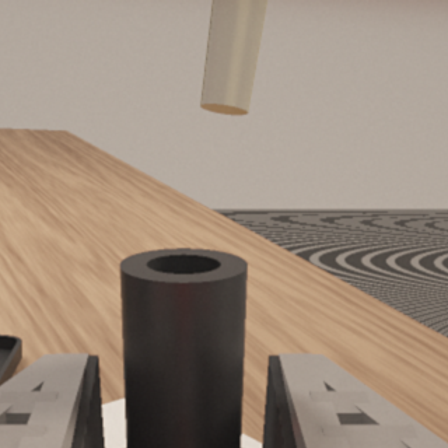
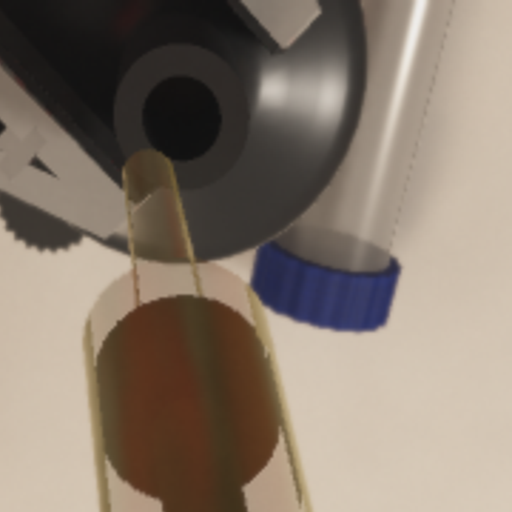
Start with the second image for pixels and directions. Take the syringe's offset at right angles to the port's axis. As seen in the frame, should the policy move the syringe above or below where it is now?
Above
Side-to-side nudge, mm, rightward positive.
2.6 mm
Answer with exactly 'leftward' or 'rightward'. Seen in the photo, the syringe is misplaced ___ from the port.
leftward
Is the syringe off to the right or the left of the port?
It's off to the left.
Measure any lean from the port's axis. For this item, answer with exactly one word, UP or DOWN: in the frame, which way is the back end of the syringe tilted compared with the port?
DOWN
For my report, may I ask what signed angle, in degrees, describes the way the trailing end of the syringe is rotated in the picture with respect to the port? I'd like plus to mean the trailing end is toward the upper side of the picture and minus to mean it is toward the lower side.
-16.5°
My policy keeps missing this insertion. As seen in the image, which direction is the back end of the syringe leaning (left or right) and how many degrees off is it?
Right, 4.5 degrees
